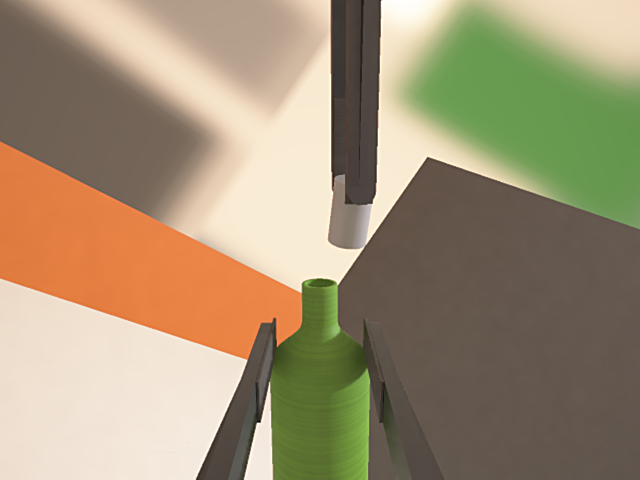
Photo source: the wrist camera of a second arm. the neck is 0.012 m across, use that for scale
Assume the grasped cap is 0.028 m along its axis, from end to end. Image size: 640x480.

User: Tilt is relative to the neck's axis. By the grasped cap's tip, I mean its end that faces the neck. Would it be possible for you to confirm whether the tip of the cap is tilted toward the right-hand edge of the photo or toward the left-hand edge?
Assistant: It is tilted toward the left-hand edge.
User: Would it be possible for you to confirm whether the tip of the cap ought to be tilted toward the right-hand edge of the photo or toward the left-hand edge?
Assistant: It ought to be tilted toward the right-hand edge.
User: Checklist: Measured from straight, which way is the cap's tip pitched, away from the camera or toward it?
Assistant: The tip is pitched 12.4° away from the camera.
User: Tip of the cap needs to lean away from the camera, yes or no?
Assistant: No
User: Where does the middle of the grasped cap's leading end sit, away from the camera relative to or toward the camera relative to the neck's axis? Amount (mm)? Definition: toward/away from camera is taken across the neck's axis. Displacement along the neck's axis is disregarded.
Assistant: away, 52.2 mm
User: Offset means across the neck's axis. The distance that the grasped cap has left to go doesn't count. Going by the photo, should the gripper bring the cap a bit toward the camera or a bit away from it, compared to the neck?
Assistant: A bit toward the camera, 52.2 mm.
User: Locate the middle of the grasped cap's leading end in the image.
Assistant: [346, 241]
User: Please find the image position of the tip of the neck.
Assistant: [319, 282]
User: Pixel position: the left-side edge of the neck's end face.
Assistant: [301, 282]
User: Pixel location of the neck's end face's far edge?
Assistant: [320, 277]
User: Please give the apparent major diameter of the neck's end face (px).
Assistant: 36 px
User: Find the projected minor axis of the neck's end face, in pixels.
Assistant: 10 px
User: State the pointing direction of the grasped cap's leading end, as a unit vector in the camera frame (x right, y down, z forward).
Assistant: [-0.10, 0.91, 0.40]
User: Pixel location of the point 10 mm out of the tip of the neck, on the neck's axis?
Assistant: [319, 253]
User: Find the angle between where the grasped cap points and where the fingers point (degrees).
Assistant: 13.9 degrees
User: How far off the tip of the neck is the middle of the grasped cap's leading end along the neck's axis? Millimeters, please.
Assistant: 3.6 mm
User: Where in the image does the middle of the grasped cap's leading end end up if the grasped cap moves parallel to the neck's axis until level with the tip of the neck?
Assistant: [346, 249]
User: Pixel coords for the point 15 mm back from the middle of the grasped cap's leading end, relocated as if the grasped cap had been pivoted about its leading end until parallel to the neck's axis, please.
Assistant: [346, 208]
